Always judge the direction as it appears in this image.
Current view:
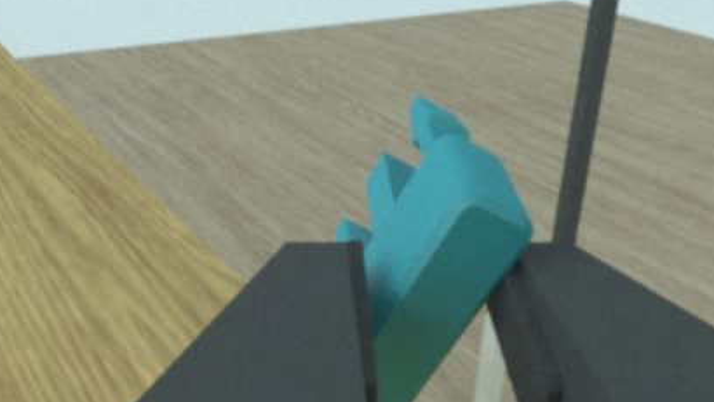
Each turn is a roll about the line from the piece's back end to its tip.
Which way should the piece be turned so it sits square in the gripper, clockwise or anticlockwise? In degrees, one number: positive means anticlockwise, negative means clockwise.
+28
